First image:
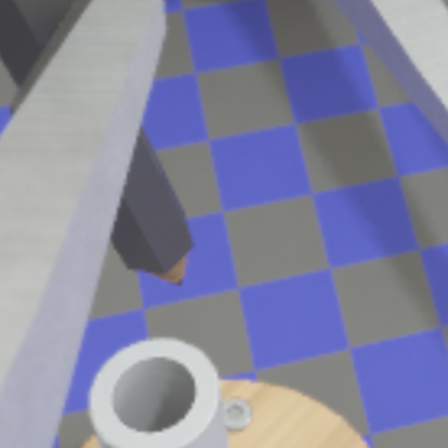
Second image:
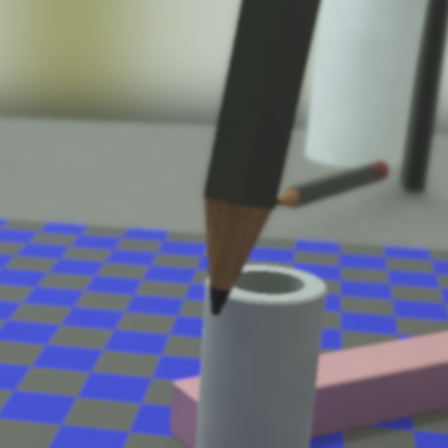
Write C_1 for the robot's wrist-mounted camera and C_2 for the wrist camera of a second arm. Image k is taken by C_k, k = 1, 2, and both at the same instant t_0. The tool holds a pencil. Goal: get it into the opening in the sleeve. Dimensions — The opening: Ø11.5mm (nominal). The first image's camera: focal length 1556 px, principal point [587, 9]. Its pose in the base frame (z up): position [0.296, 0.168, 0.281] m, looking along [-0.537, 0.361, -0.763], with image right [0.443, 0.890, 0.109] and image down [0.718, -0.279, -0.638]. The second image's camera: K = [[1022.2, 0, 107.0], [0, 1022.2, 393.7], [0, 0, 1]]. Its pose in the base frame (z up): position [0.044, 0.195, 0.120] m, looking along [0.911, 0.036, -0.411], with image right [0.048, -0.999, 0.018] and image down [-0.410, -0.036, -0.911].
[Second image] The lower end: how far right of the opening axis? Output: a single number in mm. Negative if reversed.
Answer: -6.8
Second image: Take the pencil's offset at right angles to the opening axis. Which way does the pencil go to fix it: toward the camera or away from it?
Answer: Away from the camera, 16.4 mm.
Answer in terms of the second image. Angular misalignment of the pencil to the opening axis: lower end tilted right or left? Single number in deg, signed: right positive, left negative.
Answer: -8
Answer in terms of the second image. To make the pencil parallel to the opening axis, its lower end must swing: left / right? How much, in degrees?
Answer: Right, 8 degrees
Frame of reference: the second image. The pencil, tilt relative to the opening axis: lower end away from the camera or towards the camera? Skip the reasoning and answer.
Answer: Towards
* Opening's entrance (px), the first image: [154, 394]
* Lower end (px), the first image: [178, 282]
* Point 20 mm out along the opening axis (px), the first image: [138, 325]
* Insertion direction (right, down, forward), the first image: [-0.11, 0.64, 0.76]
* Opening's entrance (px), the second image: [266, 282]
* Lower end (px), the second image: [215, 314]
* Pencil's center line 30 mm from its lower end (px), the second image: [262, 85]
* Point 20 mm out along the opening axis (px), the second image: [277, 146]
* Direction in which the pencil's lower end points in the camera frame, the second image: [-0.16, 0.93, 0.33]
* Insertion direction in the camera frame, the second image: [-0.02, 0.91, 0.41]
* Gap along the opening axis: 0.2 mm
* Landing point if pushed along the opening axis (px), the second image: [214, 316]
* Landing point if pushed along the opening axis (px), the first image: [179, 283]
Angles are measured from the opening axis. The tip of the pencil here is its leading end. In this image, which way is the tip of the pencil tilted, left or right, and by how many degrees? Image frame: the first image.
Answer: Right, 7 degrees
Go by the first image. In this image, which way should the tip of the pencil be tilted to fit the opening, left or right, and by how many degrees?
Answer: Left, 7 degrees
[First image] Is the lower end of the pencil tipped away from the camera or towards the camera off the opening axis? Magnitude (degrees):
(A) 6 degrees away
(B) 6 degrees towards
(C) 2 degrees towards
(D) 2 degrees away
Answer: A
